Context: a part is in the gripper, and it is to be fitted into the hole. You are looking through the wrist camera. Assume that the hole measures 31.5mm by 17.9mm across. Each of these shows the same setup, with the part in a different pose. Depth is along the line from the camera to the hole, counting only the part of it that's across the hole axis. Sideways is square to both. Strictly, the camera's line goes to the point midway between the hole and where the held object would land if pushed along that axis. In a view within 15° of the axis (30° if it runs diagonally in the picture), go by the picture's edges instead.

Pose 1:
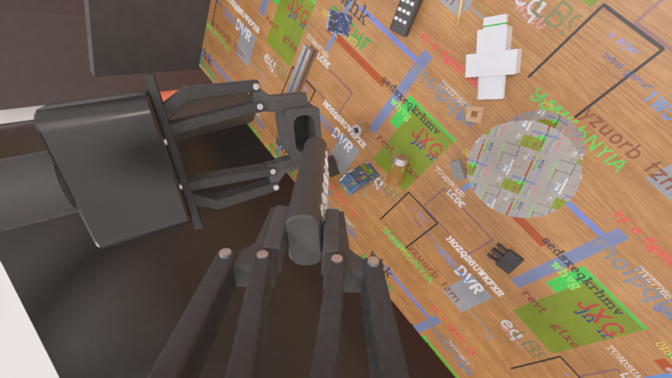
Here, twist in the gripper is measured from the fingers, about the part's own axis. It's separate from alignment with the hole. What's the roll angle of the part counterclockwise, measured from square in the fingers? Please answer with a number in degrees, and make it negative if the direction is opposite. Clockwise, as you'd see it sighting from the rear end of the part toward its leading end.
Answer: 6.9

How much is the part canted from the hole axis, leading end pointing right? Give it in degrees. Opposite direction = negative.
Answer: 20.1

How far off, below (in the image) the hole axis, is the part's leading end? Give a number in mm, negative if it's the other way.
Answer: 10.3

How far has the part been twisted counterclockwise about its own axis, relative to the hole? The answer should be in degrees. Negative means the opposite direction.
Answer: 0.6

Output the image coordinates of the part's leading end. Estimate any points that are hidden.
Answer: [316, 155]

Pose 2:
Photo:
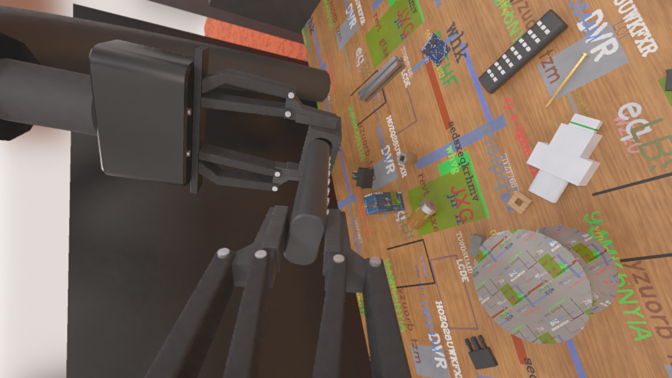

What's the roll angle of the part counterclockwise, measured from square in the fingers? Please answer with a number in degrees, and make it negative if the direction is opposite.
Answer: -12.3

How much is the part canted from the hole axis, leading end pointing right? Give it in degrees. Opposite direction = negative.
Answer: -0.2

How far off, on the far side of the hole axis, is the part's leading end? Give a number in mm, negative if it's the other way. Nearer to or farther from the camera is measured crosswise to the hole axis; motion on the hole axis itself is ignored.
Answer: -6.6

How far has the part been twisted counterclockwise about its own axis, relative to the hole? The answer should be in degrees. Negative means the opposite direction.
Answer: 0.3

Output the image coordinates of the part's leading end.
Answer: [315, 157]

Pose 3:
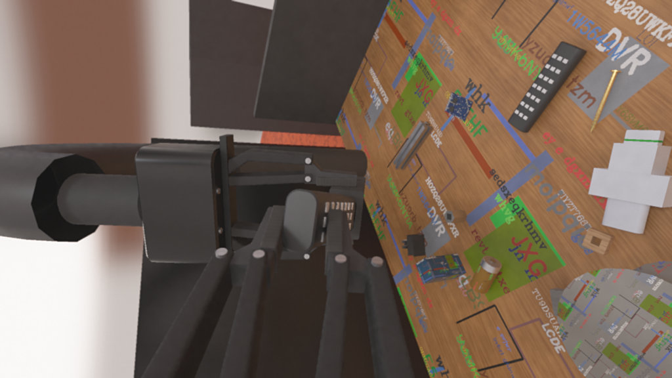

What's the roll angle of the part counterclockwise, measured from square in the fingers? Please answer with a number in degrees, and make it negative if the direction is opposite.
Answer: -4.1

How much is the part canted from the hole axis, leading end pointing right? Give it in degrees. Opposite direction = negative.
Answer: 10.6

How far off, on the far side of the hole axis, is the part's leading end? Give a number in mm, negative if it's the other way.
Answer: -3.5

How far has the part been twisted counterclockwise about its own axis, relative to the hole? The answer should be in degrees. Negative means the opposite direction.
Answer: 0.0

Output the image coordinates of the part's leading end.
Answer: [344, 213]

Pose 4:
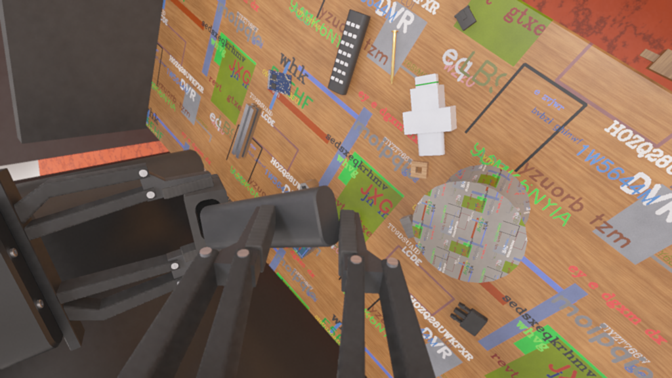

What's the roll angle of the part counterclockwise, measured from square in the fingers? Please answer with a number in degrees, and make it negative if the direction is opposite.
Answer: 21.3

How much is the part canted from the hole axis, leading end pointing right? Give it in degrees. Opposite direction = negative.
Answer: -30.1

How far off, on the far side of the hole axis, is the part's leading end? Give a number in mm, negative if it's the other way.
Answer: 2.1

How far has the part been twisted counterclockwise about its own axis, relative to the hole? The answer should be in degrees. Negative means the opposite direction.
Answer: -6.2

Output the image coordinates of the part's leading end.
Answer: [213, 227]

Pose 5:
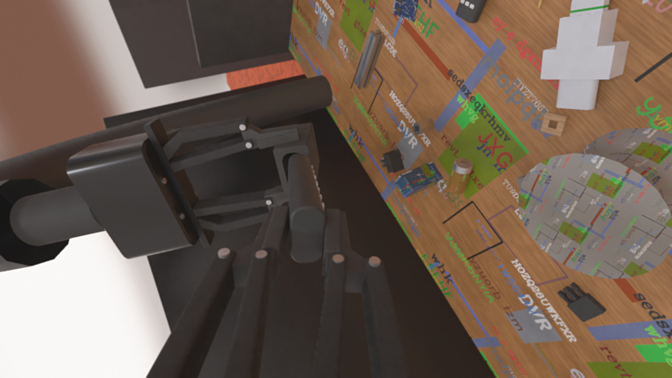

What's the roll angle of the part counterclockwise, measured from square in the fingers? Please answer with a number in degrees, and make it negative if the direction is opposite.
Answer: 0.7

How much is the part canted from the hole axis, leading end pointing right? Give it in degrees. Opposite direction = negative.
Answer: -5.9

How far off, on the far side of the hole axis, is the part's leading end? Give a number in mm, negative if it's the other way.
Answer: -5.3

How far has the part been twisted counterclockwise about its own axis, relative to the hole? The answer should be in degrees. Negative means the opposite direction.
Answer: -12.2

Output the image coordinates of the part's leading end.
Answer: [298, 172]

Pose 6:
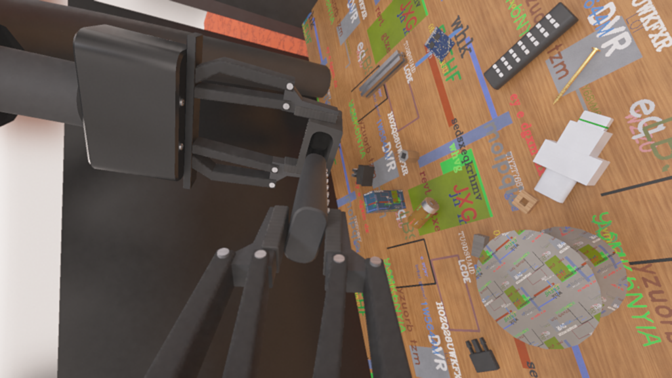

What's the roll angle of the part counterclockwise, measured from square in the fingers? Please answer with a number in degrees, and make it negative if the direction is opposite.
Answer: -13.6

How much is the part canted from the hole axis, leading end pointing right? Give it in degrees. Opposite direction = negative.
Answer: -1.0

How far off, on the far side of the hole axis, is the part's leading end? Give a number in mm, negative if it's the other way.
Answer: 13.9

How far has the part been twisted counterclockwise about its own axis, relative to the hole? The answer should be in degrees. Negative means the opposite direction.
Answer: -0.5

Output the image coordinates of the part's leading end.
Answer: [312, 172]

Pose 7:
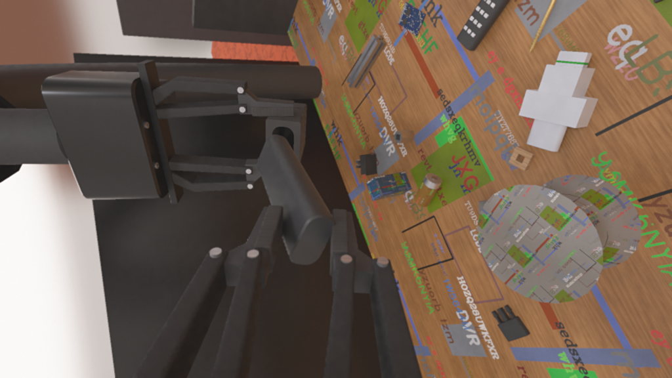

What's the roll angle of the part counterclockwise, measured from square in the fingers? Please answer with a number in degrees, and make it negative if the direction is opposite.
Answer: -23.6

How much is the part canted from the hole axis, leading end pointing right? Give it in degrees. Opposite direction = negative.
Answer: -19.7

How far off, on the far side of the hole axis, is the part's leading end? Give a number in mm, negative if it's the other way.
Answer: -2.6

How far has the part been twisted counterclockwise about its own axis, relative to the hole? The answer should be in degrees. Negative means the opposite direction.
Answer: -22.0

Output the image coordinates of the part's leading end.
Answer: [272, 153]

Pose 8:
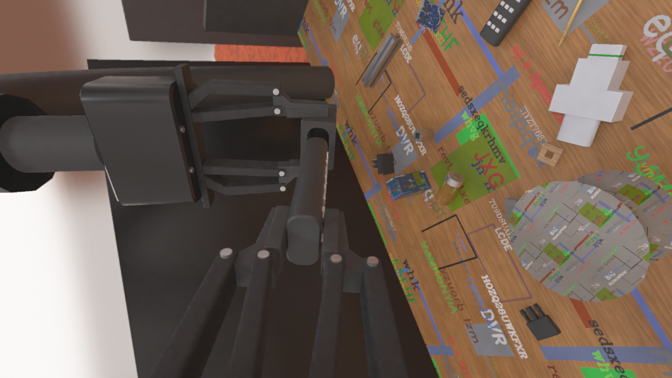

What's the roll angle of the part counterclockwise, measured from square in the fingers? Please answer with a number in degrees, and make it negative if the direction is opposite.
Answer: 0.0

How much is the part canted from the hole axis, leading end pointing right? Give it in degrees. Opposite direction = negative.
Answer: 0.0

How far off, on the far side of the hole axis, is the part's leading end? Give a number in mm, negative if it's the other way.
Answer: 0.0

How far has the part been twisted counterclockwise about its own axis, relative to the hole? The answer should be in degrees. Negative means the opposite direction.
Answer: 0.0

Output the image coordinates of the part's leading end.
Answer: [316, 155]
